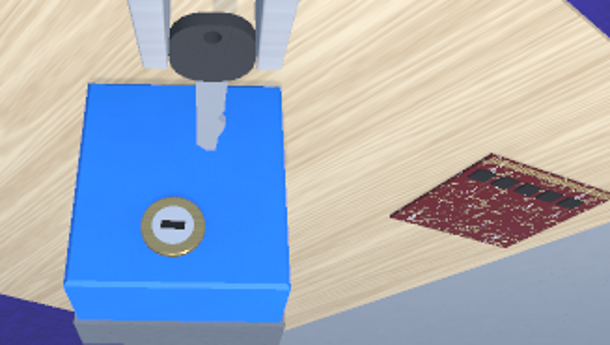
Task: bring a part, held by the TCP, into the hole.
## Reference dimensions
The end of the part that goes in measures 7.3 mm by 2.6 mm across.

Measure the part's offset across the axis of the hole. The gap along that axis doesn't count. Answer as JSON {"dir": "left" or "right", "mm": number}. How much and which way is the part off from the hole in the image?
{"dir": "right", "mm": 11.6}
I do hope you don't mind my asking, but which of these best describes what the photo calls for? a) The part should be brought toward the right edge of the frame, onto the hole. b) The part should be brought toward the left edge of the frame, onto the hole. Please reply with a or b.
b
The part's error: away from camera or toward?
Away from the camera.
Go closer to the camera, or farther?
Closer.
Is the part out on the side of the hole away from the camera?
Yes
